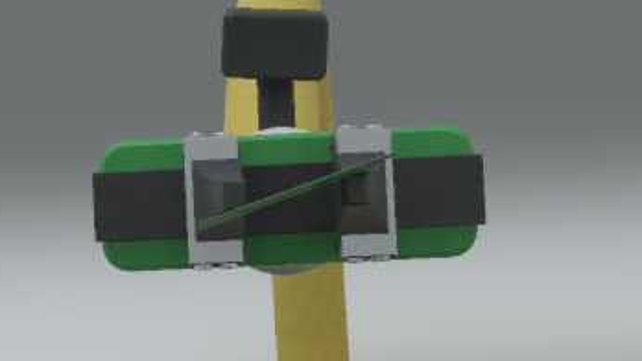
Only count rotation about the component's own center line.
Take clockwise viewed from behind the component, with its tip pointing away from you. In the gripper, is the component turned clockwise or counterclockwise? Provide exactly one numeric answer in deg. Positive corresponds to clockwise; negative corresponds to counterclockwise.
17
